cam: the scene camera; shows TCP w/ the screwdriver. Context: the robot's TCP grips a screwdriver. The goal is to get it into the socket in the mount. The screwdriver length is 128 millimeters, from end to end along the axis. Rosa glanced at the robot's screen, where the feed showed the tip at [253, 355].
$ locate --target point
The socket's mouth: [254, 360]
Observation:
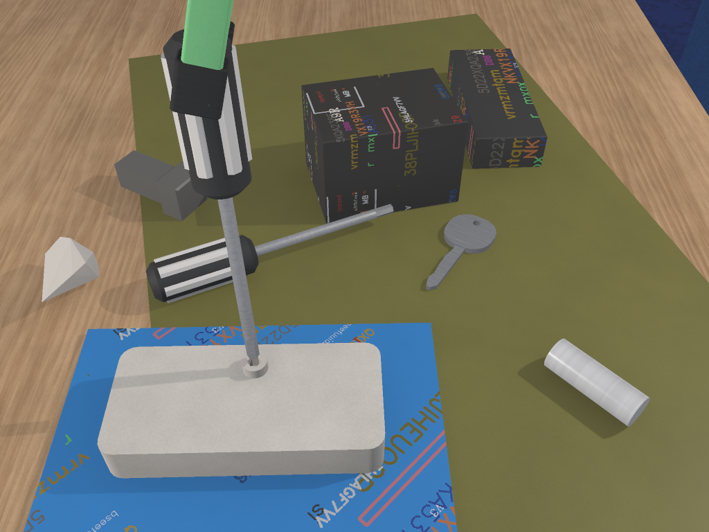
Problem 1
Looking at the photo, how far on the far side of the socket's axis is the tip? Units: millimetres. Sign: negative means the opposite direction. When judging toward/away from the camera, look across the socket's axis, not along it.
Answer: +0.2

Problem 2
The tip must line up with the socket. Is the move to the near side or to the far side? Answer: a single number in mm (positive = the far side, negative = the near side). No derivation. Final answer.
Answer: -0.2
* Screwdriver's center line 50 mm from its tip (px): [234, 253]
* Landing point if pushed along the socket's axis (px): [254, 360]
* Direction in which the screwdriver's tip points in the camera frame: [0.04, 0.80, 0.60]
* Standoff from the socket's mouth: 3.3 mm
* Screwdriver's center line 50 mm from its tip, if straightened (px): [238, 265]

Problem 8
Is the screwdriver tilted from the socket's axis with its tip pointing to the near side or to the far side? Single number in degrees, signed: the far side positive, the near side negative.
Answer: -8.0

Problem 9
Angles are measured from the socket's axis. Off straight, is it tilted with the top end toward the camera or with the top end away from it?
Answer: Top away

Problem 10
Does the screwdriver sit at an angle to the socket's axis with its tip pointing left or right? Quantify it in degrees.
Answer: Right, 0.5°
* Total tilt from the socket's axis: 8.1°
